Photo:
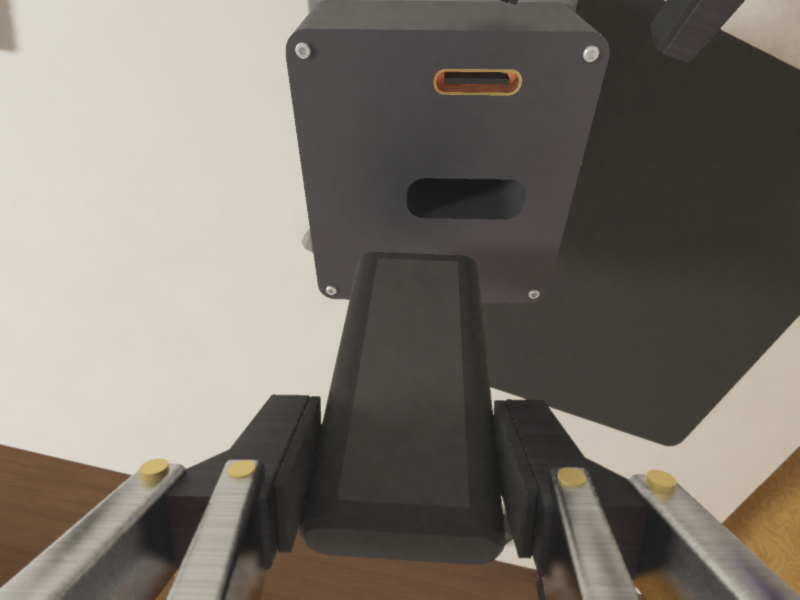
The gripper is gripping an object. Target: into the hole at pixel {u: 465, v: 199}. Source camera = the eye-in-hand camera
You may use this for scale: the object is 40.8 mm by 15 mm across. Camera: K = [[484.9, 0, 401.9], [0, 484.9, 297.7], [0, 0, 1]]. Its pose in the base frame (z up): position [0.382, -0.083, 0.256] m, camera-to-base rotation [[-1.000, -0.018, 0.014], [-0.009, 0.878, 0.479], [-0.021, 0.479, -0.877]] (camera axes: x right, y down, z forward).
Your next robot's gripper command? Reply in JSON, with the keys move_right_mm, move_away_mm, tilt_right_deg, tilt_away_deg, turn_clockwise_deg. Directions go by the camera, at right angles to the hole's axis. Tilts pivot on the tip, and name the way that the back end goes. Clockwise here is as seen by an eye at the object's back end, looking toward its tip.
{"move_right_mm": 18.2, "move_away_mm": -13.7, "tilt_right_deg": 2, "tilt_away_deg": 1, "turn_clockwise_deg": 0}
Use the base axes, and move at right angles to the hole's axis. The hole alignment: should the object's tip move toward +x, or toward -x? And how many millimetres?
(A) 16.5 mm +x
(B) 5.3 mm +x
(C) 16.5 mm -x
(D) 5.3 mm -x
C
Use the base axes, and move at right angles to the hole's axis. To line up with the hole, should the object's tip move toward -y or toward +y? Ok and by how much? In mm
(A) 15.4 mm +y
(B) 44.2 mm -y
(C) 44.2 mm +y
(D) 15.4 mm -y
D
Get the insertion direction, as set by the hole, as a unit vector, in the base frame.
[0.00, -0.21, -0.98]
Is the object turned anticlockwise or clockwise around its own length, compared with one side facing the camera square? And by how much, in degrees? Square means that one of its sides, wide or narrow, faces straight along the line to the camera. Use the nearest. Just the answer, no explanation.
1 degree anticlockwise
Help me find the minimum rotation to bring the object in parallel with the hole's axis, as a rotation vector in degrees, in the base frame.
[-1, -2, 0]
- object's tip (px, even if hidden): (417, 269)
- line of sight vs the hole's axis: 30 degrees
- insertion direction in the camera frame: [0.02, -0.65, 0.76]
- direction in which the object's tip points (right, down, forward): [0.06, -0.64, 0.76]
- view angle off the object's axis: 37 degrees
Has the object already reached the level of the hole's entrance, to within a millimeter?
no
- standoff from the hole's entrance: 20.3 mm
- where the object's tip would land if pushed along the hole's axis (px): (417, 236)
